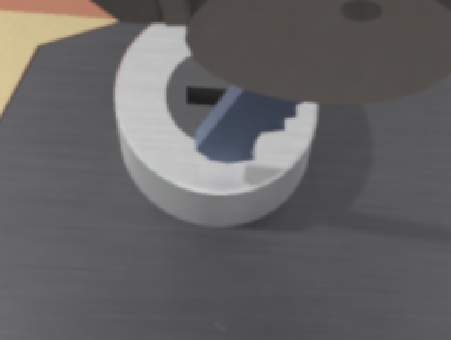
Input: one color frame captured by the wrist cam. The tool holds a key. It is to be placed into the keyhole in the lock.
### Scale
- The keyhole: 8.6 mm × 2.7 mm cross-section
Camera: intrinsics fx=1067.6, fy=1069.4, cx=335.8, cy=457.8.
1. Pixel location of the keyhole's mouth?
(217, 97)
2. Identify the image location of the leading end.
(220, 153)
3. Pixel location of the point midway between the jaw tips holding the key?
(328, 5)
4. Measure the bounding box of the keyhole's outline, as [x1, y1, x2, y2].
[185, 86, 249, 108]
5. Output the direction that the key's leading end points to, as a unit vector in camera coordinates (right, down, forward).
[-0.38, 0.05, 0.92]
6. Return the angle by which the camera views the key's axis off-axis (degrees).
25°
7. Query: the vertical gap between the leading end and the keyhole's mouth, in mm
5.1 mm
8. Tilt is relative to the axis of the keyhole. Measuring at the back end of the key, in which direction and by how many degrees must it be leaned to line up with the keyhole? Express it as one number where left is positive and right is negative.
+15°
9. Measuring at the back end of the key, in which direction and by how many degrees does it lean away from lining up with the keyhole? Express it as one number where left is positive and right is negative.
-15°
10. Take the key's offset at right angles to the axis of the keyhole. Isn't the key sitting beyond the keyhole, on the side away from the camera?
No
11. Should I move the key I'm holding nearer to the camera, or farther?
I should move it farther.
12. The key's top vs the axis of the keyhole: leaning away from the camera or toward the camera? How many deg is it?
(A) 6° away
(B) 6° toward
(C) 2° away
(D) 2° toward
B
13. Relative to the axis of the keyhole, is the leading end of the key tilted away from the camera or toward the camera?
away
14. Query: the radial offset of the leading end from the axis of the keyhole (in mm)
10.7 mm
